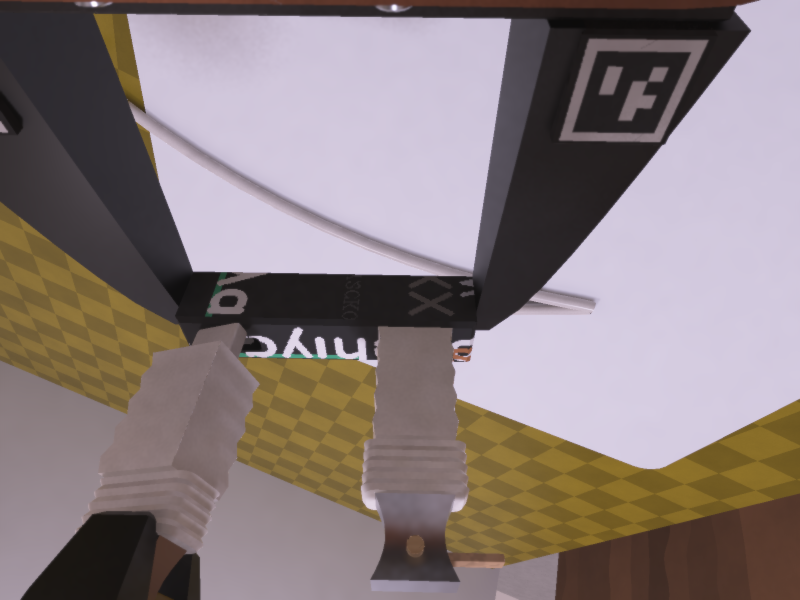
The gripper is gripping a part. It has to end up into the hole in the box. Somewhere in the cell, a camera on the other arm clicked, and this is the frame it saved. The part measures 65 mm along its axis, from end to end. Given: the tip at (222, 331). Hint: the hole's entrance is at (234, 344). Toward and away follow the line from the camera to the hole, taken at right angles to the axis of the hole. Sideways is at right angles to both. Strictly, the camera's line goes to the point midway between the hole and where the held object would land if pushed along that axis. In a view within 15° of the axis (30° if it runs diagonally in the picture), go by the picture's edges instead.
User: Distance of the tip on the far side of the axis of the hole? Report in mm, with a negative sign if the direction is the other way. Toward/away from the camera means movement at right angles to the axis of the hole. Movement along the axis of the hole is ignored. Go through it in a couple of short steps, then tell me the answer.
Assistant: Tip at (222, 331), hole at (234, 344)
Gap along the axis ≈ 0.4 mm
Pushed straight in, it lands at (223, 330)
Its miss has a component of 11.0 px nearer to the camera
Scale that way ≈ 2.35 px/mm
Offset = 11.0 / 2.35 = 4.7 mm
Final answer: -4.7
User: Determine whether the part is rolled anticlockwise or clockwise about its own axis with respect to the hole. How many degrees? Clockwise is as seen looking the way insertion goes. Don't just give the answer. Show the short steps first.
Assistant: Across its tip, its midline runs from (218, 326) to (227, 336)
Matched to the hole, that would run from (220, 326) to (224, 336)
So it's rolled about 19° anticlockwise
Final answer: Anticlockwise, 19 degrees
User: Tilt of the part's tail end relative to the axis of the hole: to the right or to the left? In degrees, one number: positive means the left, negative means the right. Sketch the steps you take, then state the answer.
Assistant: Tip at (222, 331)
30 mm back along its center line: (177, 443)
If it were straight, that would be at (185, 445)
The difference has a component of 8.1 px to the left
At about 5.16 px/mm, that's 8.1 / 5.16 = 1.6 mm
Its tail end leans asin(1.6 / 30) = 3° that way, so its tip points to the right
Final answer: 3
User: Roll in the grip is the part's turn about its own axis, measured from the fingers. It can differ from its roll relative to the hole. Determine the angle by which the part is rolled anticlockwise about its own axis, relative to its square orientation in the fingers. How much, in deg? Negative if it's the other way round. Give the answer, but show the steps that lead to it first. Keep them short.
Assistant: Across its tip, its midline runs from (218, 326) to (227, 336)
Square in the fingers, that would run from (220, 326) to (224, 336)
So it's rolled about 19° anticlockwise
Final answer: 19
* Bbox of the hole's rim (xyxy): [205, 337, 262, 351]
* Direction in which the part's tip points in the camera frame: [0.07, -0.71, 0.70]
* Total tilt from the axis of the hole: 3 degrees
